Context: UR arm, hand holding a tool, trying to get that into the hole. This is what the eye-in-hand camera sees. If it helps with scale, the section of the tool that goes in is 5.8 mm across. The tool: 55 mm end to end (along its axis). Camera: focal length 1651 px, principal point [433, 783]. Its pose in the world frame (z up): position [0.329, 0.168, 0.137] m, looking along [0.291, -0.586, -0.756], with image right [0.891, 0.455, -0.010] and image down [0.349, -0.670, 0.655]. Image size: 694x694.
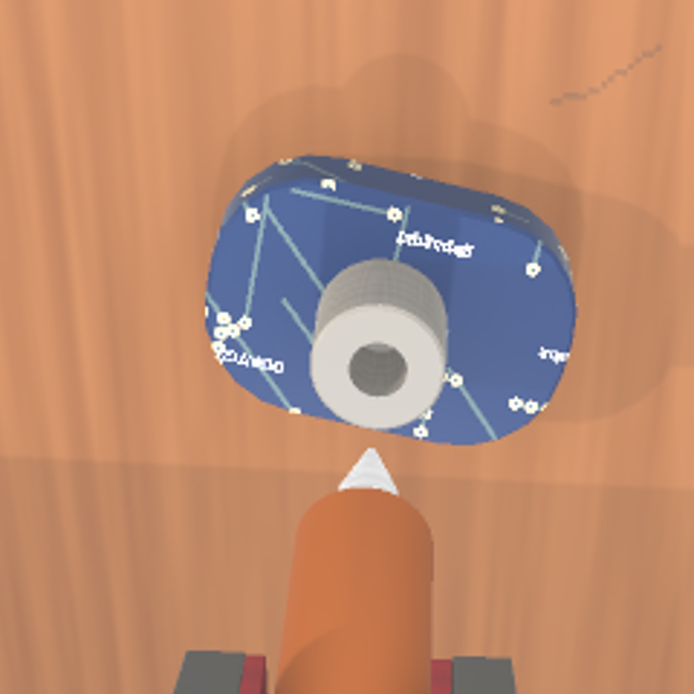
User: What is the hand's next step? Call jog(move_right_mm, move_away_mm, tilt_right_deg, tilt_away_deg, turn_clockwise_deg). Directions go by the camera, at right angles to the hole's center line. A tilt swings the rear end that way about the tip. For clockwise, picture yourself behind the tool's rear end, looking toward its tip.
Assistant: jog(0.0, 0.0, 0, 0, 0)

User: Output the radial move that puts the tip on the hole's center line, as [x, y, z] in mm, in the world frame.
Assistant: [0.1, 0.0, 0.0]

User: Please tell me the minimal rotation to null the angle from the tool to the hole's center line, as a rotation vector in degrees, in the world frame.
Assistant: [0, 0, 0]

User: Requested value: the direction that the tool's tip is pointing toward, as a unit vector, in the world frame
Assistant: [0.00, 0.00, -1.00]

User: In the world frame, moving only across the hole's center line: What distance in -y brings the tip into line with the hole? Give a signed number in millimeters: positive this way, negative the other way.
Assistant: 0

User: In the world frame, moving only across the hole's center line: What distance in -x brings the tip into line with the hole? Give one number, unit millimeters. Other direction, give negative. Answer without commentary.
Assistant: 0

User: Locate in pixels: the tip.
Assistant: [371, 451]

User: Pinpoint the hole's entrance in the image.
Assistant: [378, 370]

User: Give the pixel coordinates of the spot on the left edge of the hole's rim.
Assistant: [348, 367]

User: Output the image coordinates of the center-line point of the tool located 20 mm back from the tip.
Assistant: [362, 565]

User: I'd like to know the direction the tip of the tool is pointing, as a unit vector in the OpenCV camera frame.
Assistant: [0.01, -0.66, 0.76]

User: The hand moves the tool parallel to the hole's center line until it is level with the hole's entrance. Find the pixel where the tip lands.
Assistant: [377, 369]
